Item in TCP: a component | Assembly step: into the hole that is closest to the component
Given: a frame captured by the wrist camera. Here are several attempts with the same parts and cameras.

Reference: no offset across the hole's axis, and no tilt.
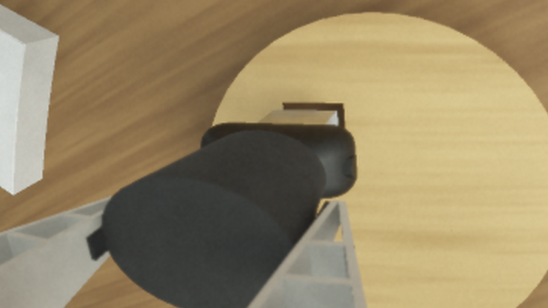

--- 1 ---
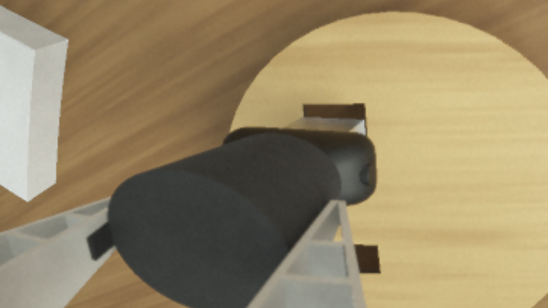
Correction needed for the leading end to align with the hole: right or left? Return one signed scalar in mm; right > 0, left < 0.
-1.7
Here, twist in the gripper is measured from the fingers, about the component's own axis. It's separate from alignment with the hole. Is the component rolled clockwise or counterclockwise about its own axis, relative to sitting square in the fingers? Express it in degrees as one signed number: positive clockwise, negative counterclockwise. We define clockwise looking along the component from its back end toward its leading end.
0
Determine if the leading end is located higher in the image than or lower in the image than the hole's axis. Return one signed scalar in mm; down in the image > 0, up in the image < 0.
2.1
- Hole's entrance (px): [334, 122]
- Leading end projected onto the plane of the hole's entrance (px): [340, 128]

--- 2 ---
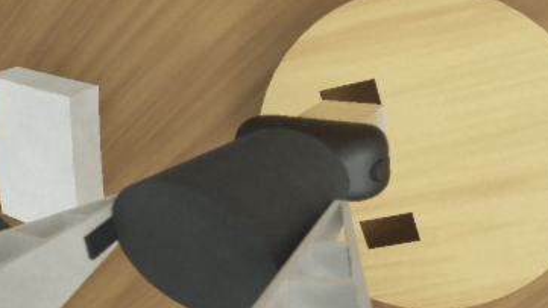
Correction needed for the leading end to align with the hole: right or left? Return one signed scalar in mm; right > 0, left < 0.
-7.1
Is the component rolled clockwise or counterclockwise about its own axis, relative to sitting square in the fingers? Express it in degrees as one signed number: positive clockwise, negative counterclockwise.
0
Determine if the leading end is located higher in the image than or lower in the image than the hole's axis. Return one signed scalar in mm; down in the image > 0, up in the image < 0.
-0.9
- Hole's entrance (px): [351, 101]
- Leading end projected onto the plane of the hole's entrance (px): [371, 99]

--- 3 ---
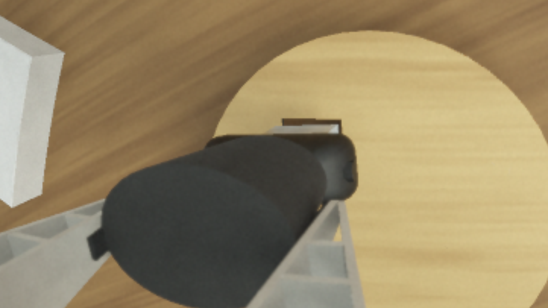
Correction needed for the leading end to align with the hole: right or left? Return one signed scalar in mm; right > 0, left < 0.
-1.8
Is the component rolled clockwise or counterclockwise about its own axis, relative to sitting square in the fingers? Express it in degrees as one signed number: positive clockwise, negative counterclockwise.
-3
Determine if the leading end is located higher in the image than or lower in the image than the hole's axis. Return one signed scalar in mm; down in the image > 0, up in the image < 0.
-0.2
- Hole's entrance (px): [312, 136]
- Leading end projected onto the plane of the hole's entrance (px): [317, 136]
